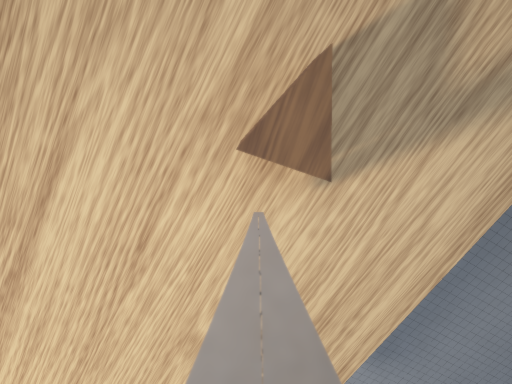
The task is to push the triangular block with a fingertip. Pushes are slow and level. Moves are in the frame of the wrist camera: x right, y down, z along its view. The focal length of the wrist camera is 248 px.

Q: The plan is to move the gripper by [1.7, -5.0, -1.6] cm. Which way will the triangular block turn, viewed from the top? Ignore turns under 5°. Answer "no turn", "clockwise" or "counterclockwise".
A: no turn

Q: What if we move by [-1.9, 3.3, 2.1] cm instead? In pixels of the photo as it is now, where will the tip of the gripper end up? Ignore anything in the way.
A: [233, 261]
